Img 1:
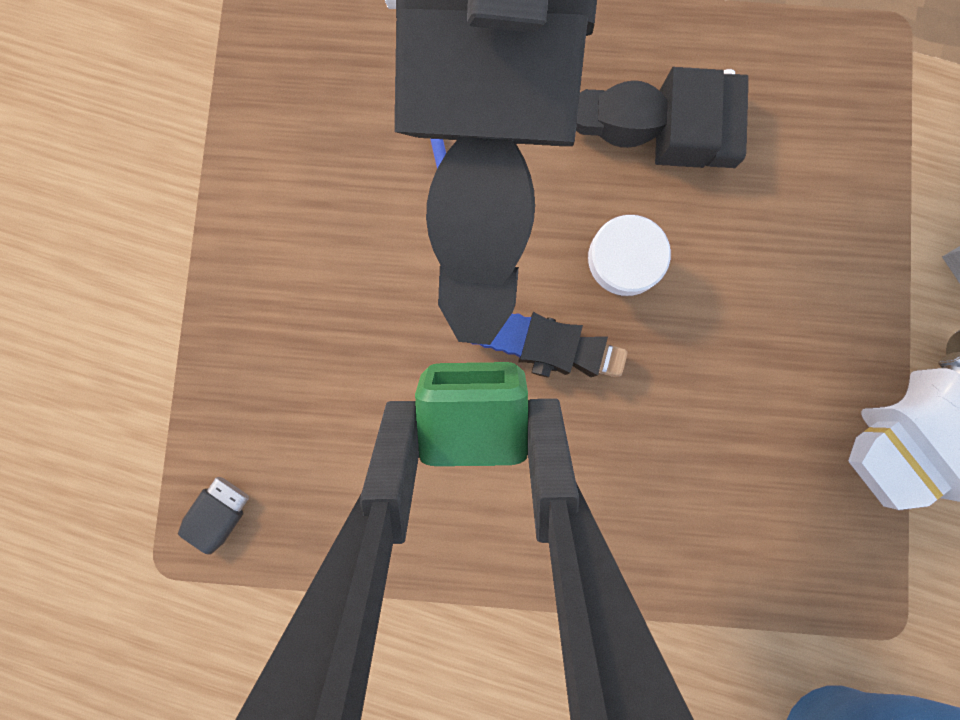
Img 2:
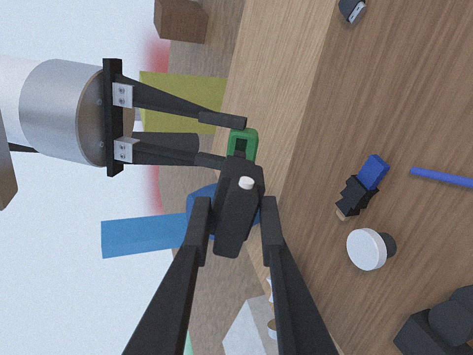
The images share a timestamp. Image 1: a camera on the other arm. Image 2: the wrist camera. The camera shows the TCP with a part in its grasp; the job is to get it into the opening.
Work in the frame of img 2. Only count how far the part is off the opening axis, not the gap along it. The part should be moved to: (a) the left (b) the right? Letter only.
b

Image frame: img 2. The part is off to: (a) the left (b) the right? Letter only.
a

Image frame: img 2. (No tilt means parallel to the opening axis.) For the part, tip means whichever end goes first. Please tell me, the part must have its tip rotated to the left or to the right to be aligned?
To the right.

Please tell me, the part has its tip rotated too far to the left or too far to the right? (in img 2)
Too far to the left.

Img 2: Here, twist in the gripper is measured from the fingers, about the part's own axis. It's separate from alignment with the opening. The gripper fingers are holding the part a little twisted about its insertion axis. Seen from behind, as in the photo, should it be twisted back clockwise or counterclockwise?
Counterclockwise

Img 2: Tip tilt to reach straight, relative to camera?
5° away from the camera.

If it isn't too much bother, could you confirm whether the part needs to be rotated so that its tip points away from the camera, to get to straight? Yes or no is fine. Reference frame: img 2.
Yes

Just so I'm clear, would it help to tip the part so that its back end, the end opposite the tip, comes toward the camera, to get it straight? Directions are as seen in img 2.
Yes

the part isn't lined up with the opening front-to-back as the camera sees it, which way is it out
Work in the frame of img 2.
back, away from the camera

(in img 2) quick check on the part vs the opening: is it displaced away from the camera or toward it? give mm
away from the camera, 2 mm

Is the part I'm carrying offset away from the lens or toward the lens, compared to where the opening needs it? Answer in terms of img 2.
It's offset away from the lens.

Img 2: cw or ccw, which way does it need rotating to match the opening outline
ccw

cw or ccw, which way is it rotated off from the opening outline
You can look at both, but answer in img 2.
cw

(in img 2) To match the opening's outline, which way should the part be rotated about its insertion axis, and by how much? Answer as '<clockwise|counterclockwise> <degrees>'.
counterclockwise 7
